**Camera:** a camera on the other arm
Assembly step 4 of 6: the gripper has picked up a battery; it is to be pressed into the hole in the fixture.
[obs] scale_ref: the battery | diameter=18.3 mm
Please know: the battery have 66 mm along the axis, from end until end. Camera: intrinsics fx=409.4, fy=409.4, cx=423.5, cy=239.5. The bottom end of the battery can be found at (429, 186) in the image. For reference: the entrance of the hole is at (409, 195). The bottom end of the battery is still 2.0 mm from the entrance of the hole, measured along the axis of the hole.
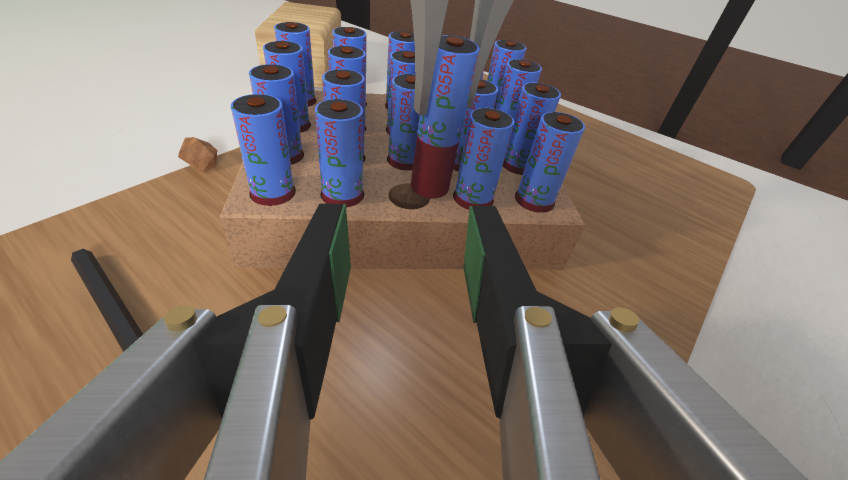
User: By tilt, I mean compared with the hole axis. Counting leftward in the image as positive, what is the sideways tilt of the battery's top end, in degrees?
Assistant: -2°
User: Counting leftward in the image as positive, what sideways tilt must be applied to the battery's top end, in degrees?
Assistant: 2°
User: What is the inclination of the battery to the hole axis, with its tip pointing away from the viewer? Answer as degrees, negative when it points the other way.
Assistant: 1
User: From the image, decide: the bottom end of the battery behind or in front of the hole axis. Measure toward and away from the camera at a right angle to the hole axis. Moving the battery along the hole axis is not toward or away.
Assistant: Behind
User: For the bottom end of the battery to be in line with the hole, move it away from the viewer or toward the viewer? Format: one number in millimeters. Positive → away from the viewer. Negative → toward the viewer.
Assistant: -6.5
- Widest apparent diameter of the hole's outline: 42 px
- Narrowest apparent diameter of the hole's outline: 26 px
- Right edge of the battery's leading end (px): (448, 189)
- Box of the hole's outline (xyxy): [388, 183, 430, 209]
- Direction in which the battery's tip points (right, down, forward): [-0.13, 0.70, 0.70]
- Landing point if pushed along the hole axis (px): (429, 190)
